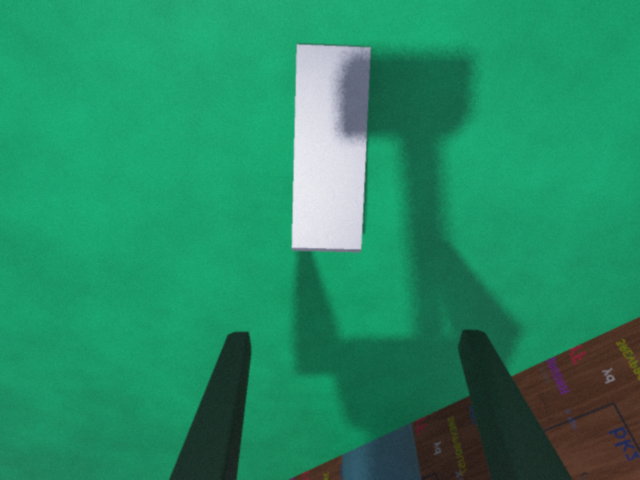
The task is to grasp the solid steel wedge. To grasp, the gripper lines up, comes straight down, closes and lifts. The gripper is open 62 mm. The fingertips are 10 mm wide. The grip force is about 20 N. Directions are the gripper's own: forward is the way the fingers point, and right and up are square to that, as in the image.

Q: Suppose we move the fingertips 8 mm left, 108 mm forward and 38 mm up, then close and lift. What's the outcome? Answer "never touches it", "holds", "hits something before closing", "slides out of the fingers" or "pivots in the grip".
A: never touches it
